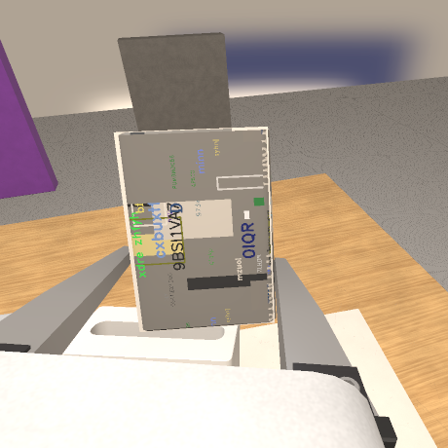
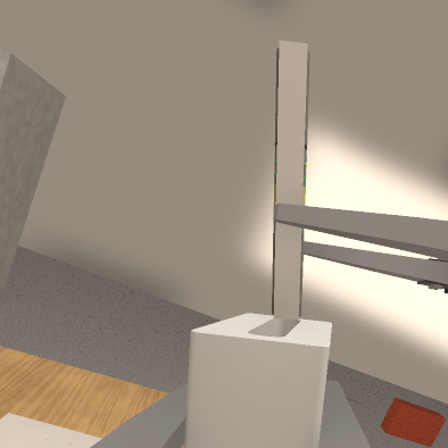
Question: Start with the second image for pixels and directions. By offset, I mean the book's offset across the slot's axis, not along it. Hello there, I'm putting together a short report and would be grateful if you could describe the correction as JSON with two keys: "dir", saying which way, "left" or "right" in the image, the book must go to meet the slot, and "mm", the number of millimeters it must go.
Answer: {"dir": "left", "mm": 2.9}

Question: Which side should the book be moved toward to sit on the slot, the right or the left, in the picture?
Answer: left

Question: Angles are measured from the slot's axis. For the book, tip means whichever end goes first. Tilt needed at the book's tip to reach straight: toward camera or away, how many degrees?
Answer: Toward, 4°

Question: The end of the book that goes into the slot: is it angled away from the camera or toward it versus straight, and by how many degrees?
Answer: Away from the camera, 4°

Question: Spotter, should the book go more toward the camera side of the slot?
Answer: Yes

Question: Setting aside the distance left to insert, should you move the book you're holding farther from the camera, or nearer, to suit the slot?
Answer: Nearer

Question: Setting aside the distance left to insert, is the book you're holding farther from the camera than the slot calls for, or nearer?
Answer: Farther

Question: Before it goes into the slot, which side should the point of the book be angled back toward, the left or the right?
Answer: It should be angled back toward the left.
